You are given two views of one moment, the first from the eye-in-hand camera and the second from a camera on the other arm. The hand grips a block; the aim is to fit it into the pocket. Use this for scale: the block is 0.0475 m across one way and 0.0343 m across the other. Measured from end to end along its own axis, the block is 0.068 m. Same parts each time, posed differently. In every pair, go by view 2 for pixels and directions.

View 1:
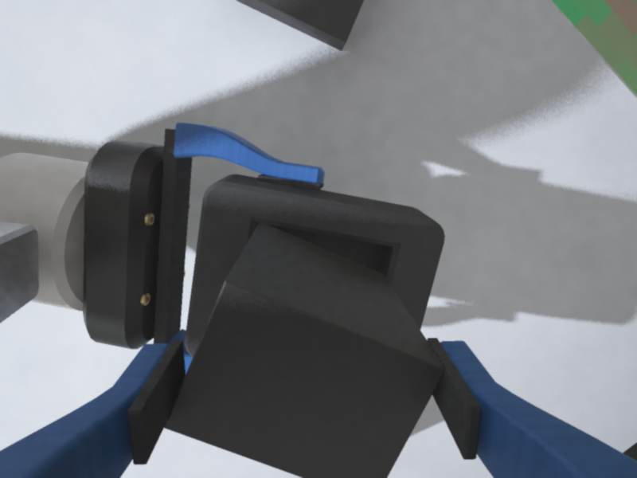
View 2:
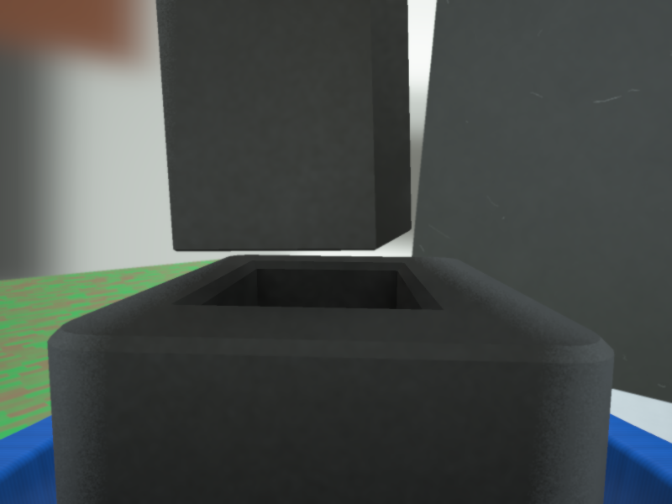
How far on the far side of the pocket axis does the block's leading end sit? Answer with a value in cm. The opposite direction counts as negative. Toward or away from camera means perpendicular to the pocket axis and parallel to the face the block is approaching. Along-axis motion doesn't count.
-0.50

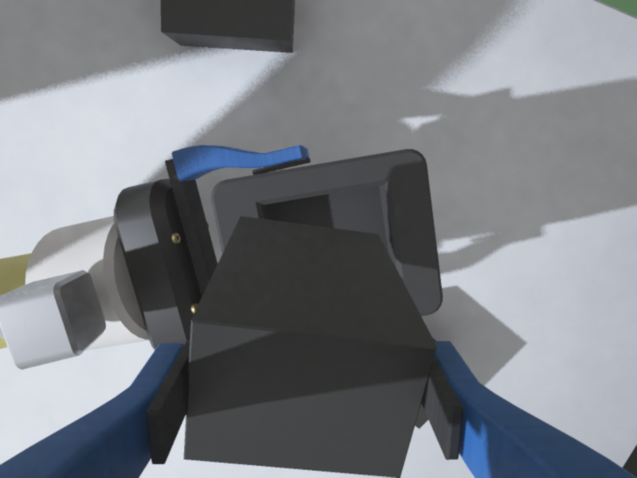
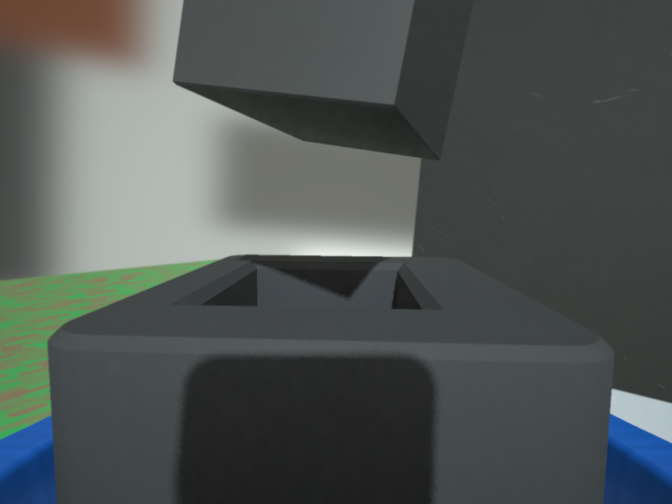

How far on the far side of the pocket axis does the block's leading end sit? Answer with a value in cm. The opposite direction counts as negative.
-1.20

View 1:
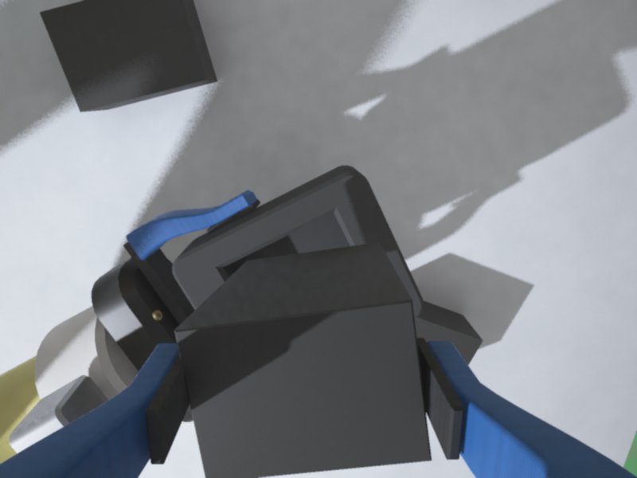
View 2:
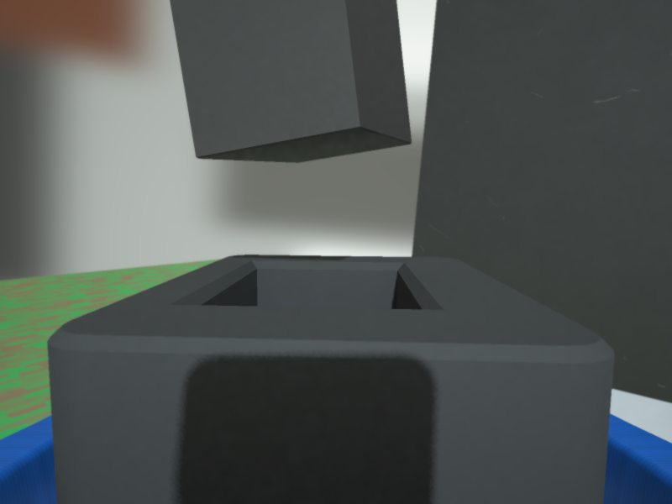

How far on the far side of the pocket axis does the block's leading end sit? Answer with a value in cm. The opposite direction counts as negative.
0.89

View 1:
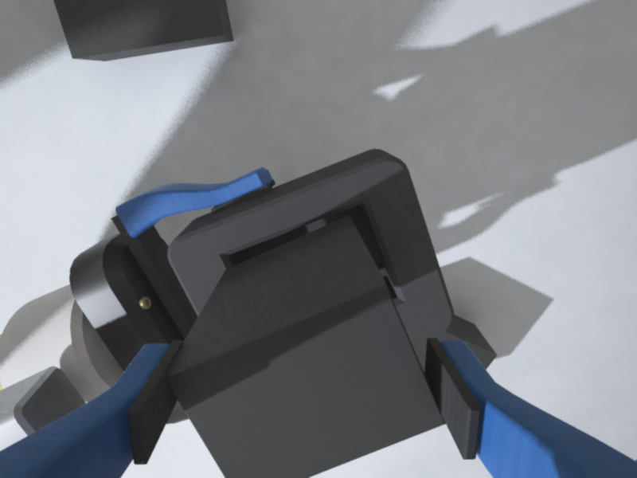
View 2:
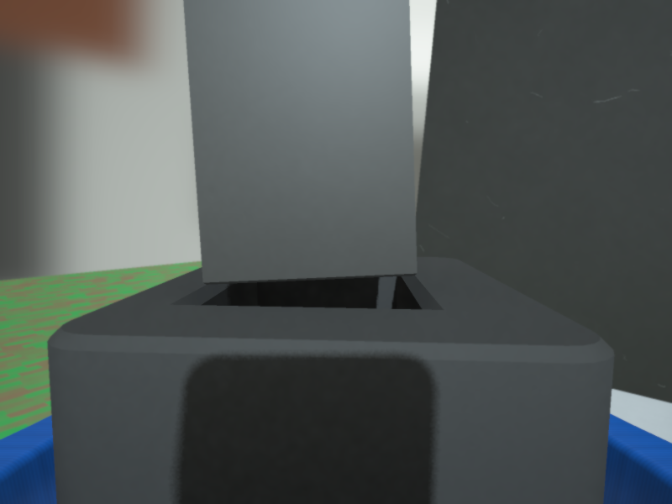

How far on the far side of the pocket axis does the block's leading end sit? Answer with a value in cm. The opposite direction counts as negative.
-0.28
